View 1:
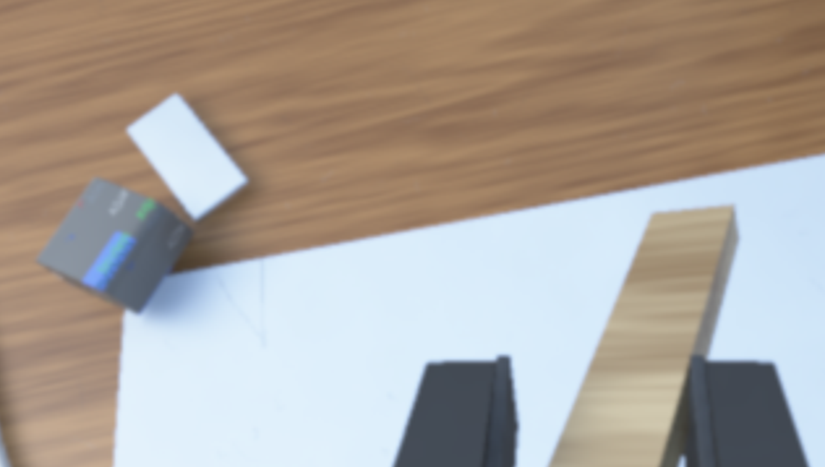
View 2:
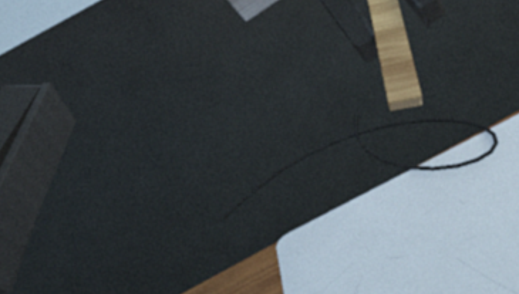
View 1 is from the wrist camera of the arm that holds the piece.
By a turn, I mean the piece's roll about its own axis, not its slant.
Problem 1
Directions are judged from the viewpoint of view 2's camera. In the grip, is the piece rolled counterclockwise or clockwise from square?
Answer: clockwise
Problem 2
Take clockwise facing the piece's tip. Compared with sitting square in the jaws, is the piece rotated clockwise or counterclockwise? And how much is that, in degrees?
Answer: clockwise, 15.4 deg
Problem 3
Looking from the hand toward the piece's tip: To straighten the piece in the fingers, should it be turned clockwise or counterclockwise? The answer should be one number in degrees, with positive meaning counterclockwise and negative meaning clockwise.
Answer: -15.4
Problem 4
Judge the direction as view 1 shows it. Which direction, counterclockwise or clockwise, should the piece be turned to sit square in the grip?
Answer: clockwise
